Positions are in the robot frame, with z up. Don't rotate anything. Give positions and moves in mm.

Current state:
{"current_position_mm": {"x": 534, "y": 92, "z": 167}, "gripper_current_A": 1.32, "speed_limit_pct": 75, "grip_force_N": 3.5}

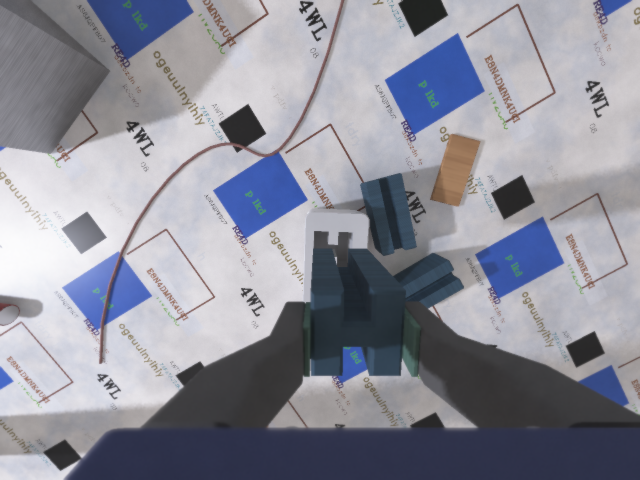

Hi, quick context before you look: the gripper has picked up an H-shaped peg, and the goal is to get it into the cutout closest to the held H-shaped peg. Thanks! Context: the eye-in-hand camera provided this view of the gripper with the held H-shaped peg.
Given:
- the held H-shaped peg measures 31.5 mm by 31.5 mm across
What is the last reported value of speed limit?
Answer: 75%
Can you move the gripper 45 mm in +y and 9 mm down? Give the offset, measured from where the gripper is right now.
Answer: {"x": 0, "y": 45, "z": -9}
